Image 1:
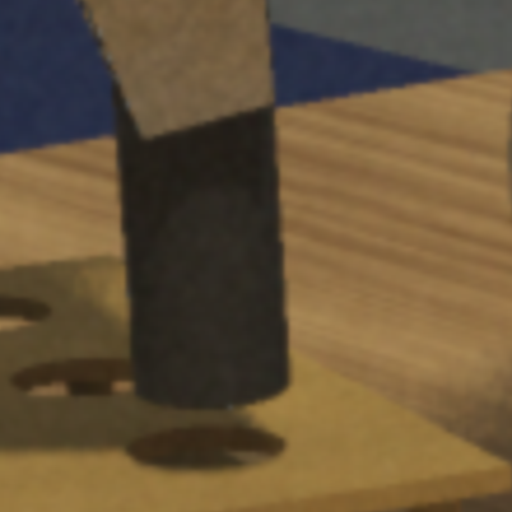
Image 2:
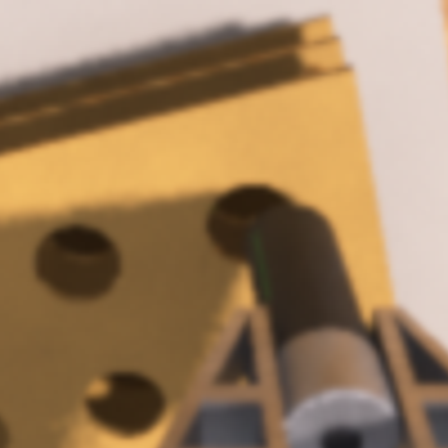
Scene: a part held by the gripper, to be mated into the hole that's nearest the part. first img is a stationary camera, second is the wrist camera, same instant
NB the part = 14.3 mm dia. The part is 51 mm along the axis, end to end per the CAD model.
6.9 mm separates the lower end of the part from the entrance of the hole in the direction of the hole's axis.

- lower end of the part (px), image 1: (212, 389)
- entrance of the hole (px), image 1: (206, 447)
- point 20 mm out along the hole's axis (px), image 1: (194, 236)
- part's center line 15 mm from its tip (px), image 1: (202, 230)
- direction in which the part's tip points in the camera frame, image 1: [0.00, 0.92, 0.38]
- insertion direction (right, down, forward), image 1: [0.00, 0.94, 0.35]
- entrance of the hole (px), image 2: (252, 224)
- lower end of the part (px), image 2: (289, 243)
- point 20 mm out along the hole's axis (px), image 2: (260, 284)
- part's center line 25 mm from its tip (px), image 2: (311, 328)
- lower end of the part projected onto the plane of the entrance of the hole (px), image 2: (285, 223)
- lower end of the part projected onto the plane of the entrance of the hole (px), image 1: (217, 462)

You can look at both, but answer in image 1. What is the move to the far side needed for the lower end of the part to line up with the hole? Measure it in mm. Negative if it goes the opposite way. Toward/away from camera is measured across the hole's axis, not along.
5.4

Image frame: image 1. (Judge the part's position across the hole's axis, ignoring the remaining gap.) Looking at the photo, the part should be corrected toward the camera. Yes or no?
No
